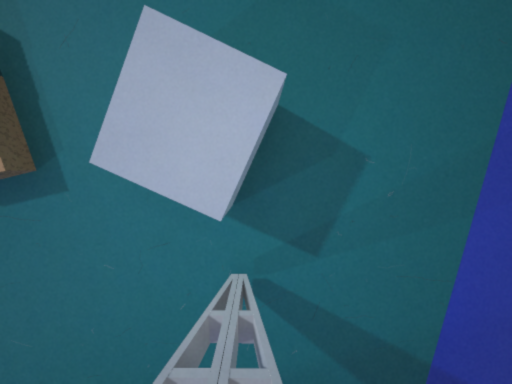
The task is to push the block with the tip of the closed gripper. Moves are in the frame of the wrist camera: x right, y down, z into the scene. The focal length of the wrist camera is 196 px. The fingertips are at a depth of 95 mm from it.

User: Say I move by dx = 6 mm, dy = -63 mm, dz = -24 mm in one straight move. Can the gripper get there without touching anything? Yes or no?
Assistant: No

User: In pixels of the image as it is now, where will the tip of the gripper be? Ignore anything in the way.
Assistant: (248, 138)
